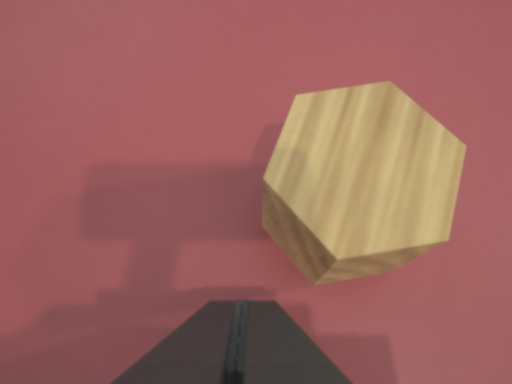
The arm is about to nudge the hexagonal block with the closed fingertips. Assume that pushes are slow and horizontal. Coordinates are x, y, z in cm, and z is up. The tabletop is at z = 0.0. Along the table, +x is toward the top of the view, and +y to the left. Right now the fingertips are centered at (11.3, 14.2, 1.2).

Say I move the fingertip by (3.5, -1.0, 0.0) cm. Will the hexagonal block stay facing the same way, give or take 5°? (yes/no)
no

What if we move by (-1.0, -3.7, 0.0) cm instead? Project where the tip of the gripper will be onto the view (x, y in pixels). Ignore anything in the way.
(384, 366)

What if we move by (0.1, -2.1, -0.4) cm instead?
(318, 322)
